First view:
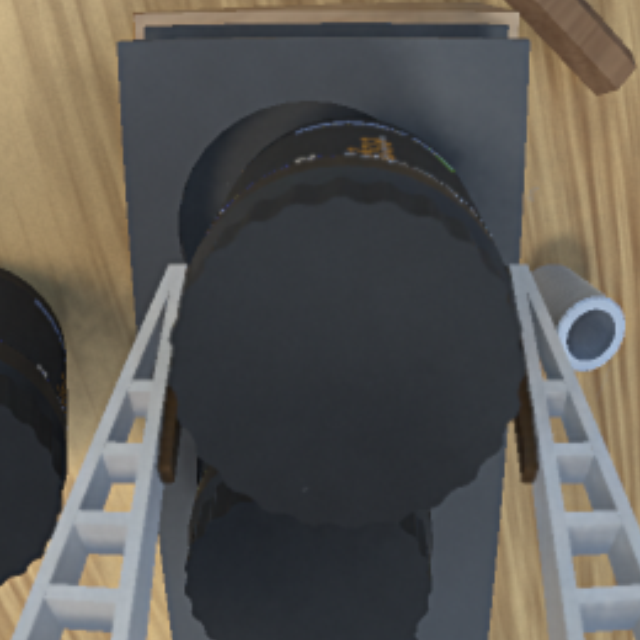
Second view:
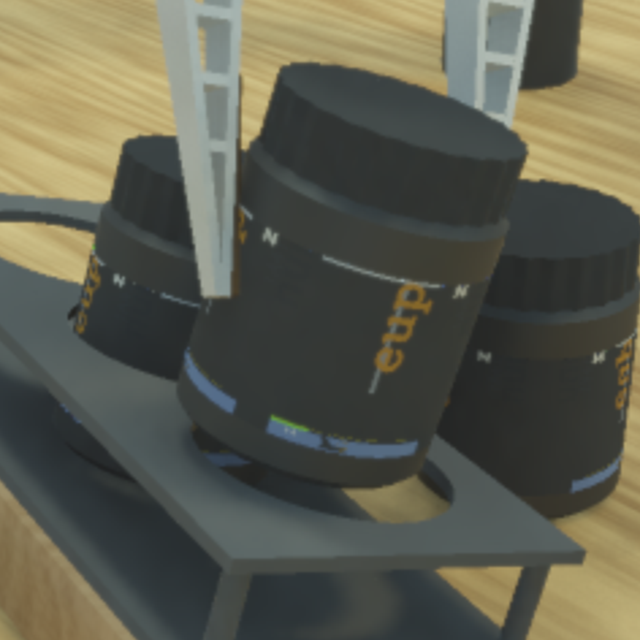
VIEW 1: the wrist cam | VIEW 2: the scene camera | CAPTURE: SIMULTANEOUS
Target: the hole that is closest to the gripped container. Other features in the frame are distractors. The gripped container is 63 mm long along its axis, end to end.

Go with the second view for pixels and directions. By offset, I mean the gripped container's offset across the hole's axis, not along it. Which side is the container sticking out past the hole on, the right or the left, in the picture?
left
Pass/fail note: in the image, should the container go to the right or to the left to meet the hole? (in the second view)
To the right
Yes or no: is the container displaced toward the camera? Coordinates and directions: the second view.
Yes
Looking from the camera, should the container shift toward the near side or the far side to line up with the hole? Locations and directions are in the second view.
Far side
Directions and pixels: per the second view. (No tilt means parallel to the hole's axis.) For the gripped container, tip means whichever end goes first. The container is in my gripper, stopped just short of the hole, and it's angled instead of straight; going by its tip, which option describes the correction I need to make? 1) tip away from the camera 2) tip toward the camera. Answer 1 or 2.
2
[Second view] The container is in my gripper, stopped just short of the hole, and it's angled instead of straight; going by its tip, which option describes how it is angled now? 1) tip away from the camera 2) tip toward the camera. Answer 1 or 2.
1
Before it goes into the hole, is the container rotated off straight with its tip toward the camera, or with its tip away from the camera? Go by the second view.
It's rotated with its tip away from the camera.
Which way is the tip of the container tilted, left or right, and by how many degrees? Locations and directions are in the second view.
Left, 2 degrees
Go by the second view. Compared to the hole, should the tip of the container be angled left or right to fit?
Right.
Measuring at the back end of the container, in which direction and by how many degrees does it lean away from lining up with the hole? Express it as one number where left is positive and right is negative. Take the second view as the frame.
-2°
